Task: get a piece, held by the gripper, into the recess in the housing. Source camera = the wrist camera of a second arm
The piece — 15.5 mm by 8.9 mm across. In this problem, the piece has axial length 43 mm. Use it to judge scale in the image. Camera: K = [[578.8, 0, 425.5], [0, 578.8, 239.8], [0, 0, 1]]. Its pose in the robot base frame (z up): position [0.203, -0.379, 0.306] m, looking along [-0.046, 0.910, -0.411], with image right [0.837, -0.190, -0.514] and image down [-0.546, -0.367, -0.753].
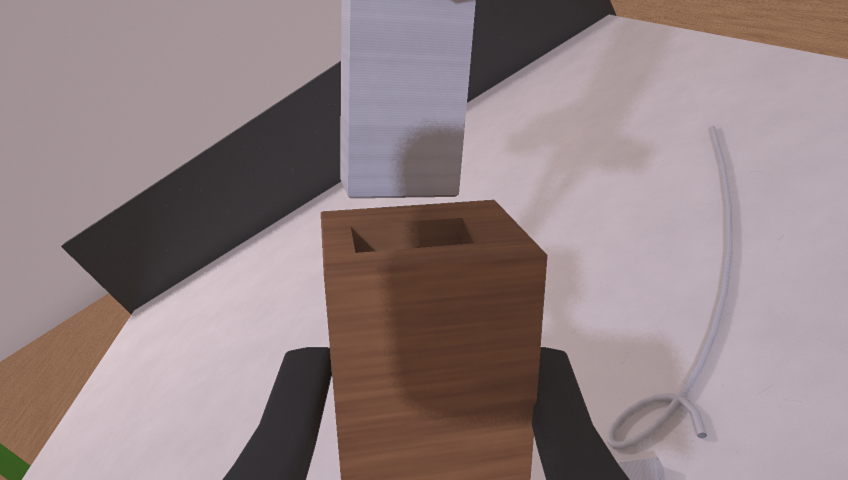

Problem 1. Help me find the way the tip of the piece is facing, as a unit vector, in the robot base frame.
[-0.58, 0.00, -0.82]
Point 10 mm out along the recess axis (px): [411, 163]
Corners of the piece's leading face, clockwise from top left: [343, 181], [439, 180], [454, 196], [350, 198]
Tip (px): [398, 189]

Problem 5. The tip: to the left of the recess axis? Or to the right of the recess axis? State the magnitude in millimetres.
2 mm left

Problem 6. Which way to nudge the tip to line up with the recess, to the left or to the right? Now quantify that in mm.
2 mm right
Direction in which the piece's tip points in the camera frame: [-0.06, 0.93, 0.36]
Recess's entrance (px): [412, 234]

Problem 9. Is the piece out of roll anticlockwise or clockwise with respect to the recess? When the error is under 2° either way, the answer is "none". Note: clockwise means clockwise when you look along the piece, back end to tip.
Anticlockwise

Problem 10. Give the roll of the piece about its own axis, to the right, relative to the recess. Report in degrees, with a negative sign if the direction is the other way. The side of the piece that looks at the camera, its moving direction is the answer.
4

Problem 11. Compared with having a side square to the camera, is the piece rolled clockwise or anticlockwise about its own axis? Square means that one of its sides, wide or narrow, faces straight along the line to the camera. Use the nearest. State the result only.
Anticlockwise
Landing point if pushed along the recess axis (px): [398, 221]
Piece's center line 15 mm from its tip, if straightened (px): [394, 81]
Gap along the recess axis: 5 mm

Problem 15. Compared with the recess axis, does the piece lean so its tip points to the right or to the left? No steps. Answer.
Left

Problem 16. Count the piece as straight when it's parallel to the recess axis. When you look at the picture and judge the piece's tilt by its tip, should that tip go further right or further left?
The tip should go further right.

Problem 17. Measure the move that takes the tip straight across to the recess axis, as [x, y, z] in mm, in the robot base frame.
[1.0, -5.2, -0.6]
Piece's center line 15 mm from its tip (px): [402, 81]

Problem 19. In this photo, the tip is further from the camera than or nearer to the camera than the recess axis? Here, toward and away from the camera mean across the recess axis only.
Further

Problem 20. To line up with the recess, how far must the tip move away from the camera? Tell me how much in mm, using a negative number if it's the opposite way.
-5
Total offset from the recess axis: 5 mm
